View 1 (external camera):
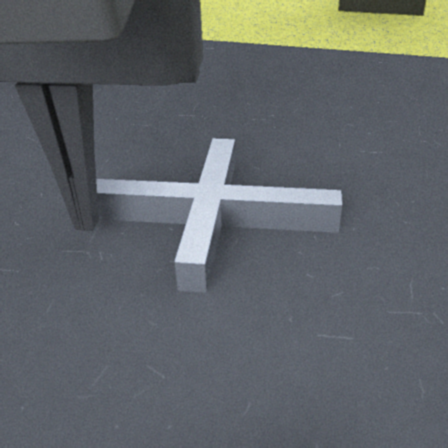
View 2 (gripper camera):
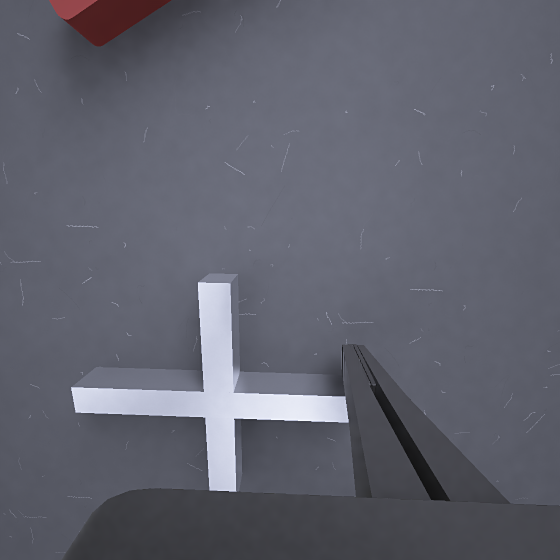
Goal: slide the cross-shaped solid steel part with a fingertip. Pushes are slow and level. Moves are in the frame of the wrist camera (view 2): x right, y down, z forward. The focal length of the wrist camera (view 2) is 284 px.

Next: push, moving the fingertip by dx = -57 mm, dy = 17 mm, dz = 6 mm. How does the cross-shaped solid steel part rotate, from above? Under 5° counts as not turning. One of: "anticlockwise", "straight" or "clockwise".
straight

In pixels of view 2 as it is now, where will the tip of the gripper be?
(238, 383)
